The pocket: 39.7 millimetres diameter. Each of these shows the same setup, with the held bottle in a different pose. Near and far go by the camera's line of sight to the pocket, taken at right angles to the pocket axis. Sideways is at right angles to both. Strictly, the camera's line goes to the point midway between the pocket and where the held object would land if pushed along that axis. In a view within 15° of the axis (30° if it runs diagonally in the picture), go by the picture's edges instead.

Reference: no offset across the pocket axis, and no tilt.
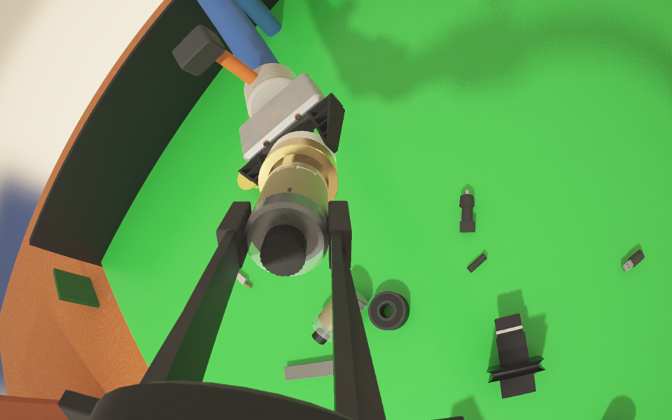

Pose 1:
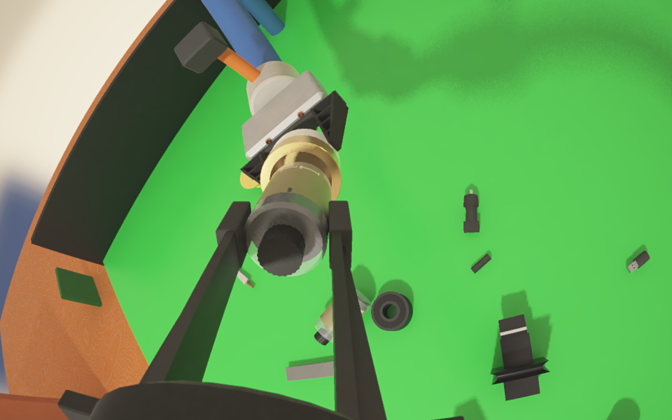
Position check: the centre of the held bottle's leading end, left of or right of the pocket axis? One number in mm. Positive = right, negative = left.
1.1

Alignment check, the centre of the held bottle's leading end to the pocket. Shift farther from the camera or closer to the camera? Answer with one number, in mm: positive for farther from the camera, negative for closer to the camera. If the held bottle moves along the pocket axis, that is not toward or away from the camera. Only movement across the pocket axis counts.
-2.1
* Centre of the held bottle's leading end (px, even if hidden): (300, 191)

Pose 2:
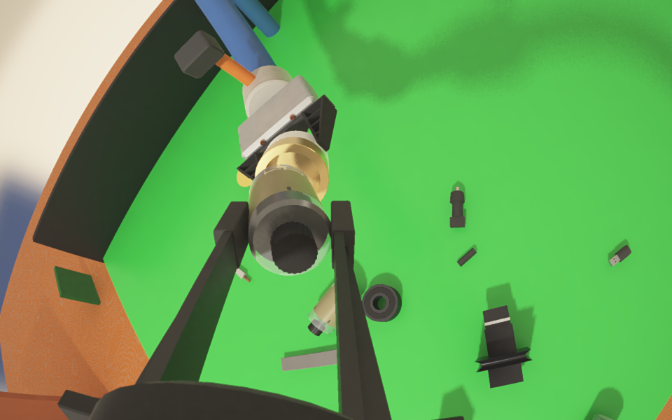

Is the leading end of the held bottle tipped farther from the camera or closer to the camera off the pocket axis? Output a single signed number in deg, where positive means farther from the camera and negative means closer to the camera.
5.9

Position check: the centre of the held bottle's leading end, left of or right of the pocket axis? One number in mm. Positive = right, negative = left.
-4.2

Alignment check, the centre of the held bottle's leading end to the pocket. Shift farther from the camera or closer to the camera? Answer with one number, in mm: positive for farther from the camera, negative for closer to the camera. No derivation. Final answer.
0.9
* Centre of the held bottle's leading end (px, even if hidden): (280, 194)

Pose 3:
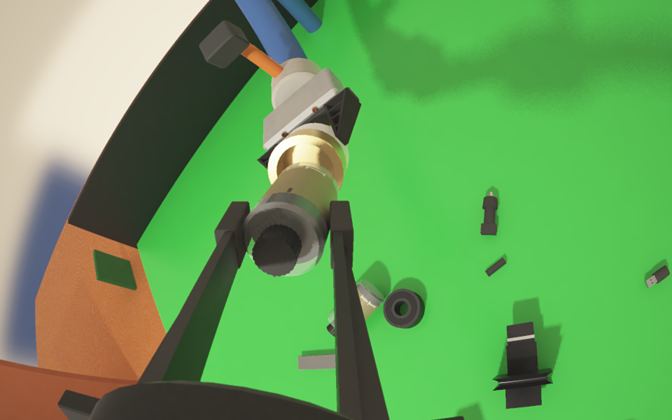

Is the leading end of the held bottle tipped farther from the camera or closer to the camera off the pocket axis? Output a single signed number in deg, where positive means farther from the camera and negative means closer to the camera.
0.0

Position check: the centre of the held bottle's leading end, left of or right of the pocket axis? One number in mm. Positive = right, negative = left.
7.2

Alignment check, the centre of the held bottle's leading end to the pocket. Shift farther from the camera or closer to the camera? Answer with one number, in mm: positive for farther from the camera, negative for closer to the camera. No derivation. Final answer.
0.0
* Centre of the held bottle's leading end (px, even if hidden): (307, 191)

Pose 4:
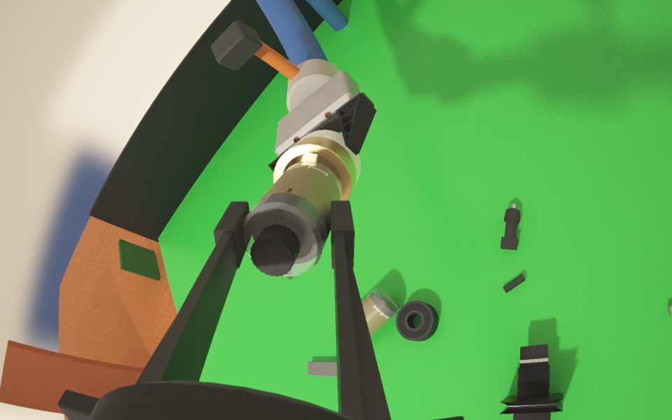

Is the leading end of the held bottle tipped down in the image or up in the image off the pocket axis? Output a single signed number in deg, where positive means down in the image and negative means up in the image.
0.0

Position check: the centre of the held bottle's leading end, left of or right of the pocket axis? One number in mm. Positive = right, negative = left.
3.0
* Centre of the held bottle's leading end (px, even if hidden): (310, 190)

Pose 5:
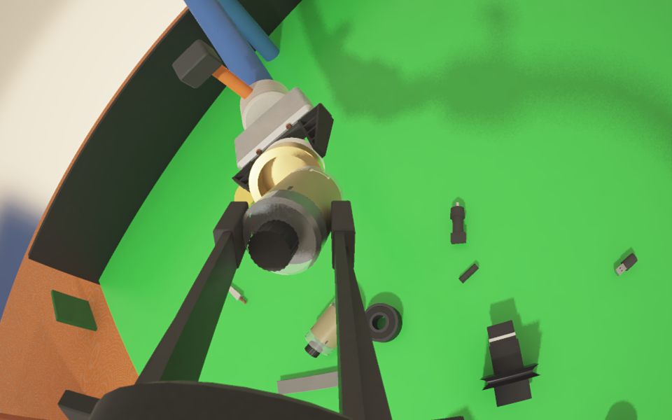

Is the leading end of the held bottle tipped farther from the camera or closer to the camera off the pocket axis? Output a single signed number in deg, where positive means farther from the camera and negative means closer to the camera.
-4.5

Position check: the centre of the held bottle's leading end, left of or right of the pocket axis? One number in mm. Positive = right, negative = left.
18.3
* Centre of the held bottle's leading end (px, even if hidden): (312, 195)

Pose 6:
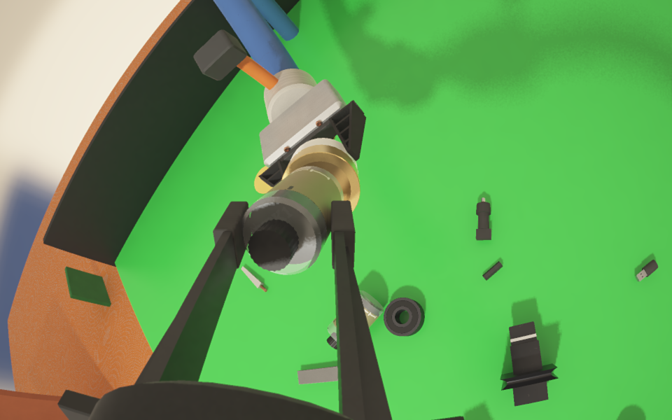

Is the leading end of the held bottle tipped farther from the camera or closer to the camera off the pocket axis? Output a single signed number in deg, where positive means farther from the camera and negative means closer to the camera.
2.0

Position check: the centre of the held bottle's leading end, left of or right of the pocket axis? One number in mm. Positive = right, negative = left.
-4.0

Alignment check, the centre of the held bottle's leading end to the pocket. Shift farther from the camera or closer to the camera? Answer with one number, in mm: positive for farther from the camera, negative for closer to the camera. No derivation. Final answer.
1.3
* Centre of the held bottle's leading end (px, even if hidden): (312, 196)

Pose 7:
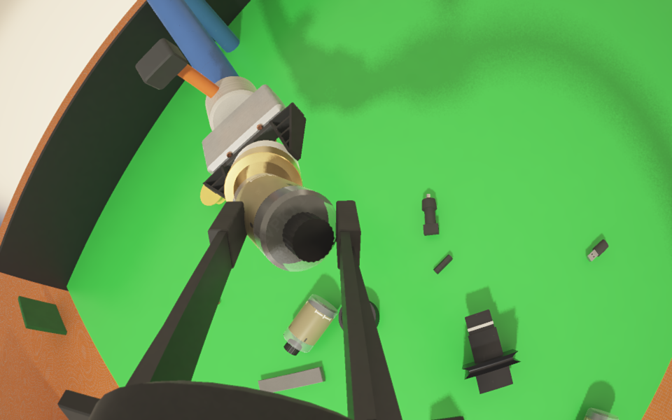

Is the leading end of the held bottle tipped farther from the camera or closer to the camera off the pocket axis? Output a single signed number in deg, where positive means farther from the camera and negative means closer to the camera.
11.3

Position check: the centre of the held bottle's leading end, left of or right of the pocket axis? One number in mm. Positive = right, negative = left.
0.5

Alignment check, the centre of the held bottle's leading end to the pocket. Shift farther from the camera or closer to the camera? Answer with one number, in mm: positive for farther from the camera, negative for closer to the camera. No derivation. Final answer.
-2.5
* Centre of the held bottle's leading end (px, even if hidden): (262, 204)
